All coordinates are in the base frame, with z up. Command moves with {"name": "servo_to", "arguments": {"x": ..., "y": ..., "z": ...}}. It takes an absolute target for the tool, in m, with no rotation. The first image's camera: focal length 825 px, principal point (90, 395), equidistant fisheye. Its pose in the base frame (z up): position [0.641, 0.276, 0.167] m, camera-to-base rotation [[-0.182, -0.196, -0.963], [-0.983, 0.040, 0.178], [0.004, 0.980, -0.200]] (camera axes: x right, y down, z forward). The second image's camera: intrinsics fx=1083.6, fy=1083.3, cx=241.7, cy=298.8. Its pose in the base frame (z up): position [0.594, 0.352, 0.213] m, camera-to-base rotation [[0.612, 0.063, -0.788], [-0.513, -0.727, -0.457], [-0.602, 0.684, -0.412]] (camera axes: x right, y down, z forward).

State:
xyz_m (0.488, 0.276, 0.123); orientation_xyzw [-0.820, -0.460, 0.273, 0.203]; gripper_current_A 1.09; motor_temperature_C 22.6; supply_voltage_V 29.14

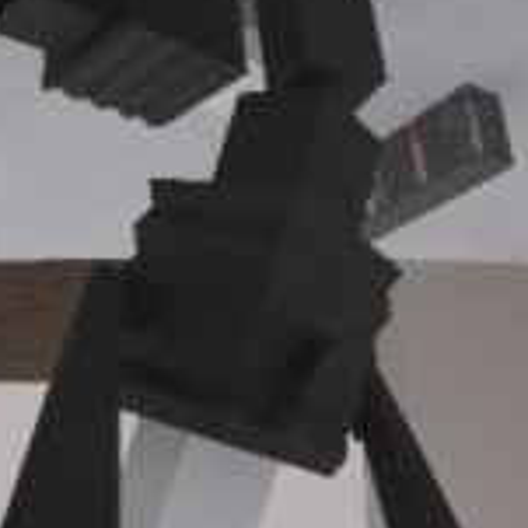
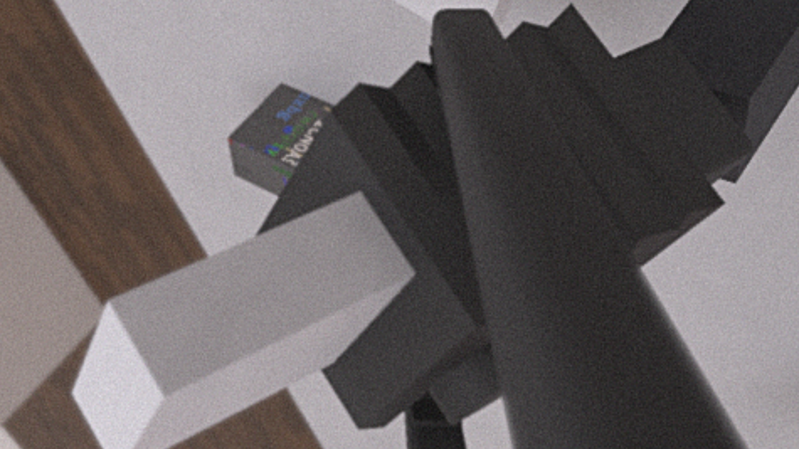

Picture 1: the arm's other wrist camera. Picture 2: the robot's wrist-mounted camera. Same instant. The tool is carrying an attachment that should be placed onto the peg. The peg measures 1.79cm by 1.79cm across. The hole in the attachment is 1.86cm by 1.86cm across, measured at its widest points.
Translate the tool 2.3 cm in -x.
{"name": "servo_to", "arguments": {"x": 0.465, "y": 0.276, "z": 0.123}}

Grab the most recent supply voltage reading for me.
29.14 V
